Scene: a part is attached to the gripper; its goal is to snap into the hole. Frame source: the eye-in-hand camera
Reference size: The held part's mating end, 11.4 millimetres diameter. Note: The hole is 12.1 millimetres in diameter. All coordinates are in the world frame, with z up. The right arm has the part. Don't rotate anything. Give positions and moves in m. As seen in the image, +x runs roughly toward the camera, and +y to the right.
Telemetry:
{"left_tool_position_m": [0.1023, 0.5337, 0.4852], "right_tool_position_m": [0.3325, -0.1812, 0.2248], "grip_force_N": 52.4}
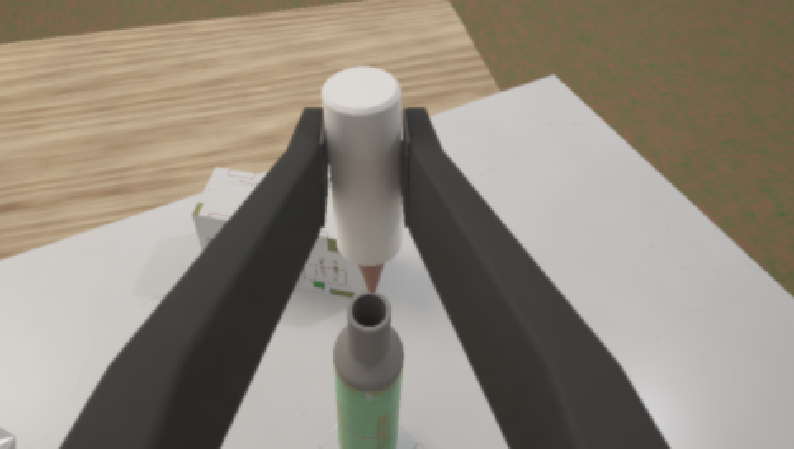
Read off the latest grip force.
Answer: 52.4 N

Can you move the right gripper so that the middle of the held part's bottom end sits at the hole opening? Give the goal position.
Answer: [0.3200, -0.1840, 0.1911]
